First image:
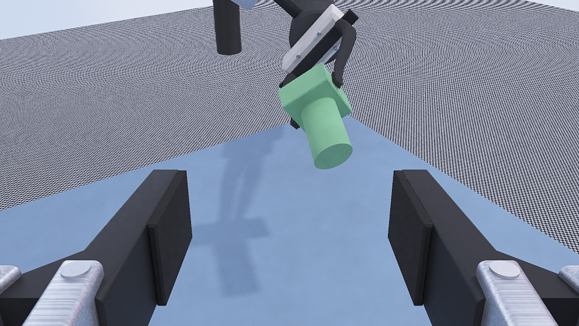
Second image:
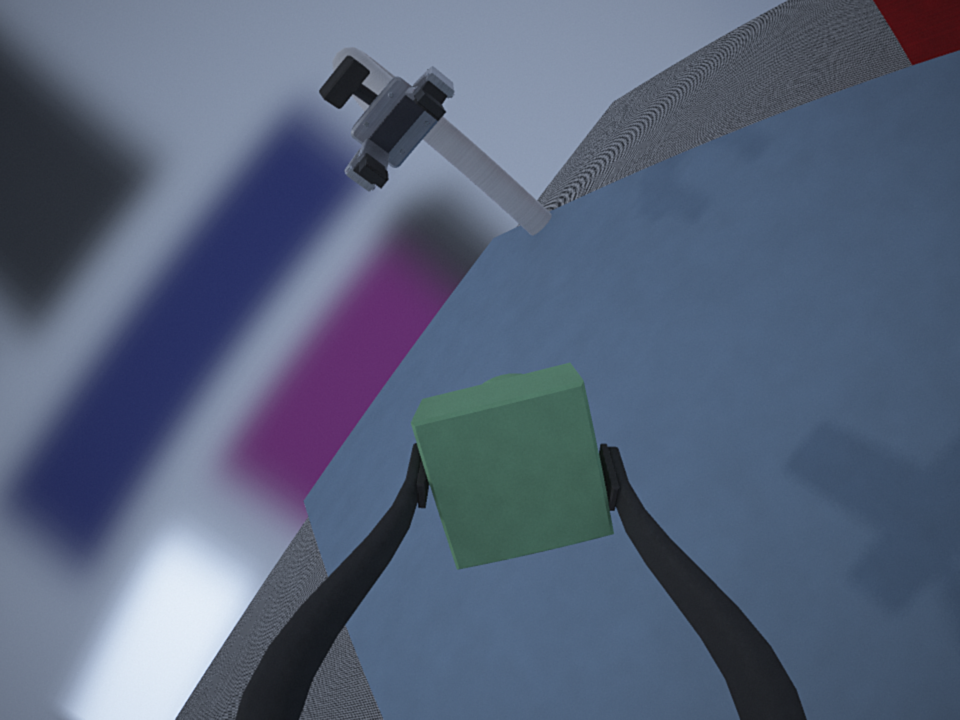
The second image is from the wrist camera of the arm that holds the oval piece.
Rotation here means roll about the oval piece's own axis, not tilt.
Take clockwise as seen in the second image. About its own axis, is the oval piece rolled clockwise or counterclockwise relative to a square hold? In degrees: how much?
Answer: 15.5 deg counterclockwise

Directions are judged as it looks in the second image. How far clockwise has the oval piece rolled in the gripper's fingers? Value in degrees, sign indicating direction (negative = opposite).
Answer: -15.5
